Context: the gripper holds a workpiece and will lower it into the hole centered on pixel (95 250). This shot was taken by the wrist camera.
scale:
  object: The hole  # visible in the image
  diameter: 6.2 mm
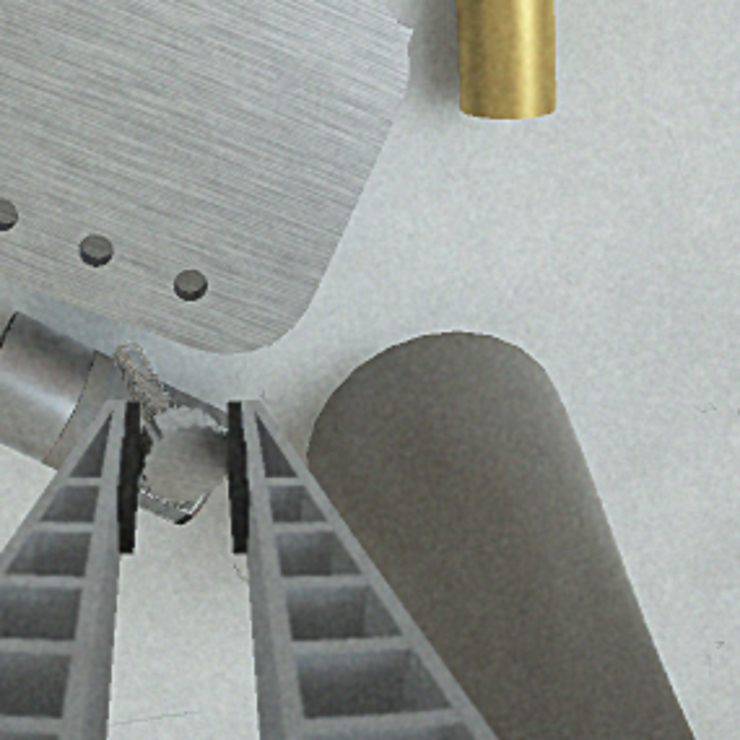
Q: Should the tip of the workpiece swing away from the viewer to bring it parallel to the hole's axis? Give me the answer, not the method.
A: No
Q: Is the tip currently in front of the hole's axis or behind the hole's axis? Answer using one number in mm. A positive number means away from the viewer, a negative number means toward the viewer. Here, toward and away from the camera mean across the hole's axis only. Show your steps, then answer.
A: Tip at [127, 355], hole at [95, 250]
Gap along the axis ≈ 23.3 mm
Pushed straight in, it lands at [134, 298]
Its miss has a component of 40.3 px away from the viewer
Scale that way ≈ 5.18 px/mm
Offset = 40.3 / 5.18 = 7.8 mm
Final answer: 7.8
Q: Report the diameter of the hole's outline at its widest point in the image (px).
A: 35 px
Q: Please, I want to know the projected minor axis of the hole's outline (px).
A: 32 px
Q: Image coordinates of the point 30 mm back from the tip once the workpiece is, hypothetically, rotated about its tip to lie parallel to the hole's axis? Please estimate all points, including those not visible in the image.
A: [115, 454]
